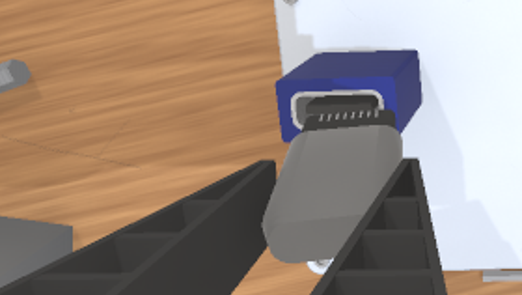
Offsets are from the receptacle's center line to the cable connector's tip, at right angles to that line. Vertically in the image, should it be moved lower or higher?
Higher
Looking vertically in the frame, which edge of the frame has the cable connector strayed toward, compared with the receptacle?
The bottom edge
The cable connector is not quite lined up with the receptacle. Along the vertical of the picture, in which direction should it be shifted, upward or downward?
Upward
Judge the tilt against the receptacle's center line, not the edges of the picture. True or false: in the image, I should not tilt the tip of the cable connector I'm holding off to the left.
True
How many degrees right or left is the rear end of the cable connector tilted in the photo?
12° right.
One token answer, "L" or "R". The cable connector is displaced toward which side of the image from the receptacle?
R
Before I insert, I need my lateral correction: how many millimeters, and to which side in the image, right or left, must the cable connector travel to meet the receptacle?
6 mm, left
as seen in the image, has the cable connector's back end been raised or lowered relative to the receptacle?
it's been lowered.
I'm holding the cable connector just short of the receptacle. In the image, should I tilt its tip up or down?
Down
